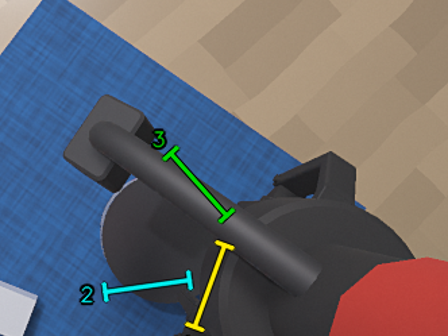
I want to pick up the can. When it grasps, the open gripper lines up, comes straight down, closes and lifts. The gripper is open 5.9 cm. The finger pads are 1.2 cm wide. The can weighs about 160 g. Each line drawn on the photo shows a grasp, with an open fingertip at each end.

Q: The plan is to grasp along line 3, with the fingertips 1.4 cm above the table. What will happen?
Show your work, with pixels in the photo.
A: Open fingertips: (170, 153) and (226, 215)
Way in: clear.
The fingers overlap it by 2.1 cm from their tips.
They only catch its edge, so the first finger pushes it aside.
Answer: A finger catches its edge, and pushes it aside.
